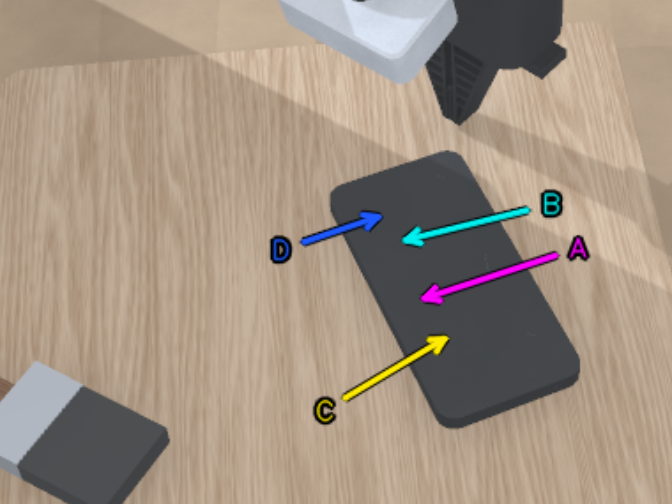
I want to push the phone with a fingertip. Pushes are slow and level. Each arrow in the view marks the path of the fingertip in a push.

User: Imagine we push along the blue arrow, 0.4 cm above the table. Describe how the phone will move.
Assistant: It slides, and turns clockwise by about 15° (seen from above).
